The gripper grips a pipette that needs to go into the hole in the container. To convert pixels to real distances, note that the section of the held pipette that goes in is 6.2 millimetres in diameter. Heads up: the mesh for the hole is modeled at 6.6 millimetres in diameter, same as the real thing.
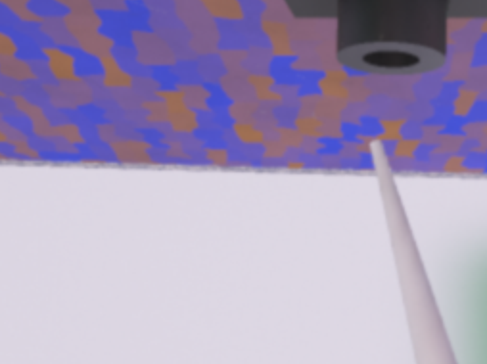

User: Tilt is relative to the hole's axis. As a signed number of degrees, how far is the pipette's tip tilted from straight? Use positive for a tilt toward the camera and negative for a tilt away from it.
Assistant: -13°
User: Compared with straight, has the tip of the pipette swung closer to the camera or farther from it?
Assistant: farther
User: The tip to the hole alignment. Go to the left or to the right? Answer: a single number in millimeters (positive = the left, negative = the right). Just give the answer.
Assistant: -1
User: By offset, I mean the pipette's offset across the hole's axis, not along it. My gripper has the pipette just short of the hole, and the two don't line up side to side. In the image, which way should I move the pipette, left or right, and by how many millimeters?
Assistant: Right, 1 mm
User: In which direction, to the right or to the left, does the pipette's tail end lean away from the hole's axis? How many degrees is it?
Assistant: 16° right
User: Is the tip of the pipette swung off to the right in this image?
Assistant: No.
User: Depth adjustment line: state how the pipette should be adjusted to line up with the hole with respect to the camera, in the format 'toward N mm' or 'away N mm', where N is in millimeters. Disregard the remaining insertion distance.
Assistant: away 4 mm
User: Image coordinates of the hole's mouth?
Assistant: (391, 59)
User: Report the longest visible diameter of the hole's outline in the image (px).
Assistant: 58
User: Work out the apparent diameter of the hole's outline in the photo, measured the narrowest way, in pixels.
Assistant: 17
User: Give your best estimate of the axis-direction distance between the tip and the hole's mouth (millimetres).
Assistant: 10
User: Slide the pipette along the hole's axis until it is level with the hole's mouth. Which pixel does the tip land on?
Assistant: (378, 48)
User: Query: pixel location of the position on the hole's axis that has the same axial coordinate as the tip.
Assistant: (388, 150)
